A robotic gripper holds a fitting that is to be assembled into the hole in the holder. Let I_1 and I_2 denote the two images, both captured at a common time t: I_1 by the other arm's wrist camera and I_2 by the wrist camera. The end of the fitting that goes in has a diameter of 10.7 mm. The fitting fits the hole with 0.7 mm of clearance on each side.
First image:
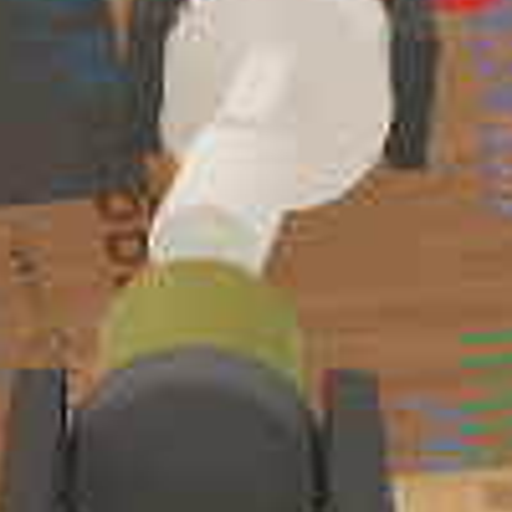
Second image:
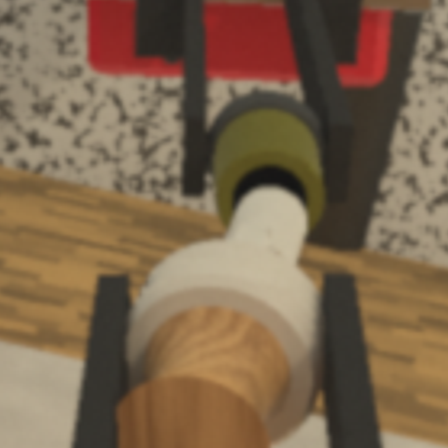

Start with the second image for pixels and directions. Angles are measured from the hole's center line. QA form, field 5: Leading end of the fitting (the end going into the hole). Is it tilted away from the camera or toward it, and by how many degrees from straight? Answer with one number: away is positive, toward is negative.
2°
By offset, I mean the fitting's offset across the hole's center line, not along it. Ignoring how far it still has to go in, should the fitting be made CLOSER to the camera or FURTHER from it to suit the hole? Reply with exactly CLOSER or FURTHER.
FURTHER
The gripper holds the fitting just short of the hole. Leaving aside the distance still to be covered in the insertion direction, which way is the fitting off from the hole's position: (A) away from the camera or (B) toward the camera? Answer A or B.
B
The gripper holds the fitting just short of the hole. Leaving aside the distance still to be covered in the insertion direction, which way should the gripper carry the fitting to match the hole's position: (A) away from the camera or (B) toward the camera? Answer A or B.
A
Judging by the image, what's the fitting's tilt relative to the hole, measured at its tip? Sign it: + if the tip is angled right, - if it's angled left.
10°
